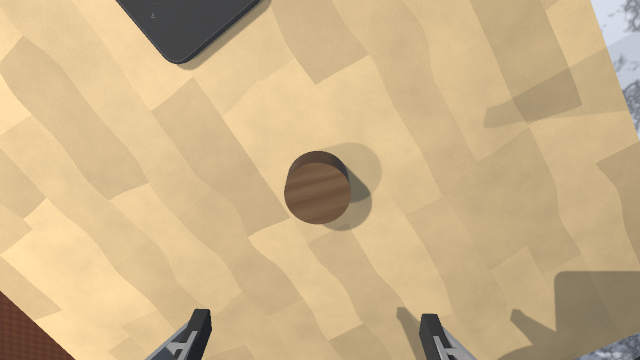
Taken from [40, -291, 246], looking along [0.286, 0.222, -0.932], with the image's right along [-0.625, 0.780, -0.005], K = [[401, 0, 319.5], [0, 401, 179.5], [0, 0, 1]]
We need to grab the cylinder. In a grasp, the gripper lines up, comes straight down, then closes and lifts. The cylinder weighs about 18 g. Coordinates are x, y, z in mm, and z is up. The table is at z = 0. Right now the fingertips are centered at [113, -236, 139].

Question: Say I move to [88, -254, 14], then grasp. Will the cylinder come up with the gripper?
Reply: No
